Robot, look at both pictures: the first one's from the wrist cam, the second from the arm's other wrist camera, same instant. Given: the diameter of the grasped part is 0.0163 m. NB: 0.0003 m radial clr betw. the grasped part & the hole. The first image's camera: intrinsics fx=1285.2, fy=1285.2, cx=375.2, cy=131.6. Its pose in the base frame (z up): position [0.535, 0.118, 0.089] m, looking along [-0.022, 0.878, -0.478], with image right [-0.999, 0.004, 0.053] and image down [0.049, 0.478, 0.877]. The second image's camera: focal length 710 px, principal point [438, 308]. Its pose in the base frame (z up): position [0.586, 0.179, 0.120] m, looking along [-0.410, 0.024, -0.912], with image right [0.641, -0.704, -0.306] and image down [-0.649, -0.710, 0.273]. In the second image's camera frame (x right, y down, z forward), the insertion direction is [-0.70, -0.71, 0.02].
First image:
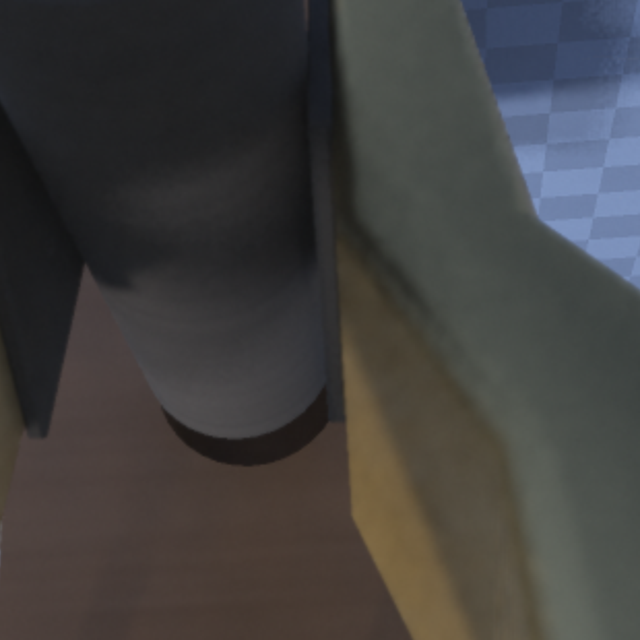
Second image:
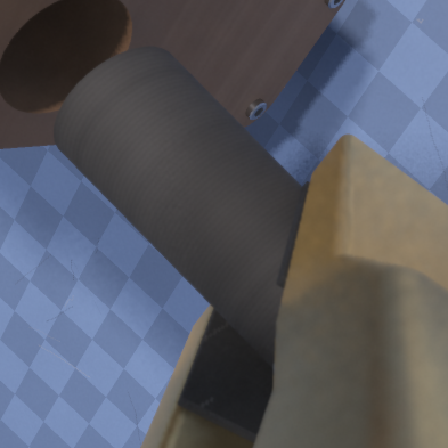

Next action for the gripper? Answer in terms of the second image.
It's lined up and straight, so slide it straight in.
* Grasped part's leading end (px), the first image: [239, 343]
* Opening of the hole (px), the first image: [250, 372]
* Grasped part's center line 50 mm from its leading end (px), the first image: [143, 14]
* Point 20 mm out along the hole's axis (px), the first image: [227, 290]
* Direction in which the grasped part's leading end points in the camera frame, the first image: [0.00, 0.48, 0.88]
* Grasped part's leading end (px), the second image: [119, 104]
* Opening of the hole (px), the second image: [69, 56]
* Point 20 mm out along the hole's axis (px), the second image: [192, 181]
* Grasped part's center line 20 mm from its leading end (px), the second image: [243, 231]
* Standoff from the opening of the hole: 8.0 mm
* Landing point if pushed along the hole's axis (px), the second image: [69, 54]
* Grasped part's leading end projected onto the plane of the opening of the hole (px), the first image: [247, 372]
